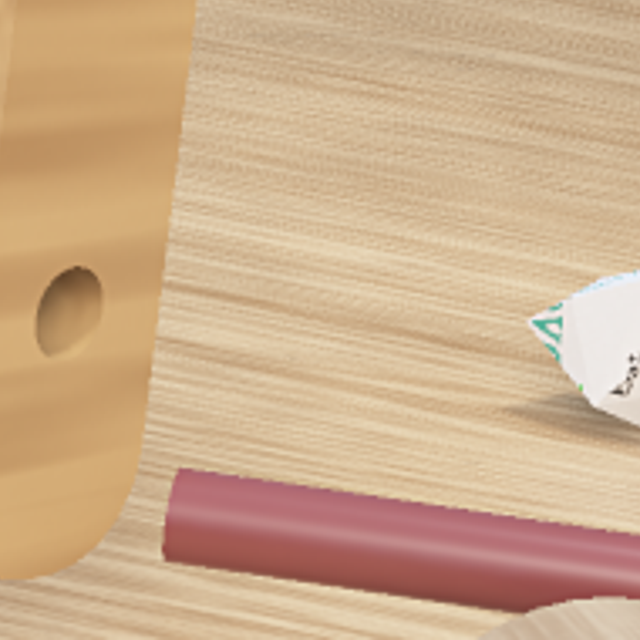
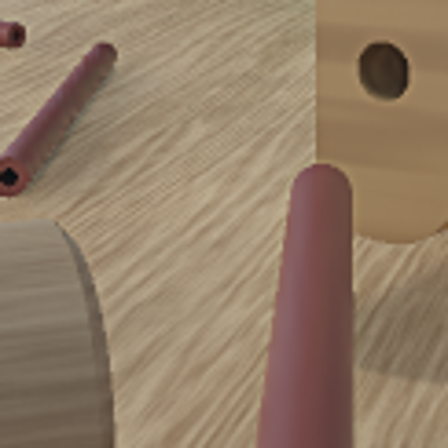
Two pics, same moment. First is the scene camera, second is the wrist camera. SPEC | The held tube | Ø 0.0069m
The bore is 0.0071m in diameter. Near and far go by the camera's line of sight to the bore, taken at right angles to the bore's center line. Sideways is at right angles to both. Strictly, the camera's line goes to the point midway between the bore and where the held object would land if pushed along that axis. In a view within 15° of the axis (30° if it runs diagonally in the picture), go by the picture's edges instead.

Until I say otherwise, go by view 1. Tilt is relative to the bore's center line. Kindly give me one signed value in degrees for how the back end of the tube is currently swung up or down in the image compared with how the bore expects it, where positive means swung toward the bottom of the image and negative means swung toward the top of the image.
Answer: -10°
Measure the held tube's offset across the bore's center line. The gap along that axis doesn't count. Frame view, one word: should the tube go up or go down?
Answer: up
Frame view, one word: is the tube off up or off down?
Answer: down
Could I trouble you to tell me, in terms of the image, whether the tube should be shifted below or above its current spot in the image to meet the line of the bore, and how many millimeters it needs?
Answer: Above, 11.2 mm
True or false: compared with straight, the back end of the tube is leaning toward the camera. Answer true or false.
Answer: false
